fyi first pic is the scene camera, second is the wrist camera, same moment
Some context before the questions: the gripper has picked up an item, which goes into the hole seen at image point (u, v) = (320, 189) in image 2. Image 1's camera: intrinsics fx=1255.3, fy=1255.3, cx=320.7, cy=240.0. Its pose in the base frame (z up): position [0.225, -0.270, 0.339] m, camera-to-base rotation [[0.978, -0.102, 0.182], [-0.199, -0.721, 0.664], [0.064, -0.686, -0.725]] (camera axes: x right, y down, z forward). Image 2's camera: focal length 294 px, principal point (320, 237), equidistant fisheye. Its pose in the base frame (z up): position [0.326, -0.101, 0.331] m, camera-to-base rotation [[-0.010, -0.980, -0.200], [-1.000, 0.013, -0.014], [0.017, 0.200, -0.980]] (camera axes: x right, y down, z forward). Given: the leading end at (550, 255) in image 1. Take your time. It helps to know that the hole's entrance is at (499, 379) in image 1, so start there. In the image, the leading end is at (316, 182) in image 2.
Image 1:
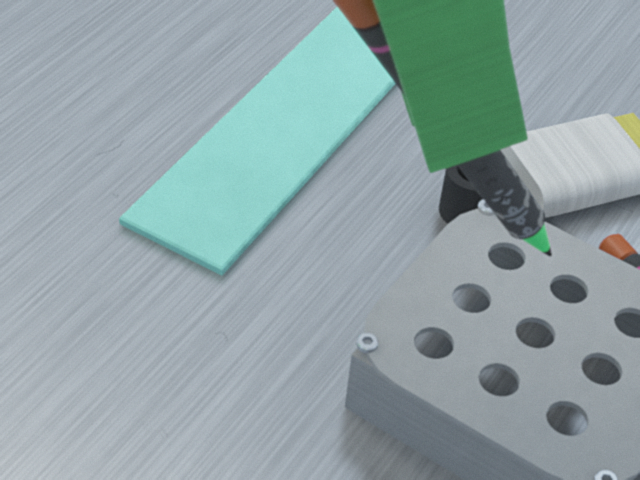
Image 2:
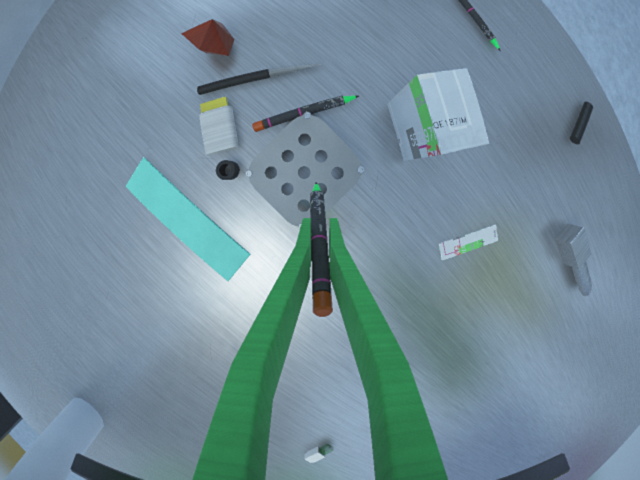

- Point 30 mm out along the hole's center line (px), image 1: (522, 297)
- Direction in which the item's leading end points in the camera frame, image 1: [0.49, 0.50, 0.72]
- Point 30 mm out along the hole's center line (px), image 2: (321, 191)
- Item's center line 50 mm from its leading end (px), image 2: (319, 238)
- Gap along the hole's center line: 39 mm
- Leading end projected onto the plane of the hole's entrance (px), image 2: (316, 181)
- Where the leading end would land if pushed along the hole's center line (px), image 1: (518, 365)

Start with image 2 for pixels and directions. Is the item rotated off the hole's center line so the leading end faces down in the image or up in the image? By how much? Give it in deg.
Up, 34 degrees

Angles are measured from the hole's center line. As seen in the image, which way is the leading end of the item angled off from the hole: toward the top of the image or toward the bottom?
top

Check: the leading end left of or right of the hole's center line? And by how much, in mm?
Left, 4 mm

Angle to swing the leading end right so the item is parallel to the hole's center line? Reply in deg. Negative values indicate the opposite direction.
+1

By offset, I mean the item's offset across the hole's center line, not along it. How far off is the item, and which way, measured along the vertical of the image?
6 mm toward the top

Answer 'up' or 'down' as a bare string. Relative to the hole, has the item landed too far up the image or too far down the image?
up
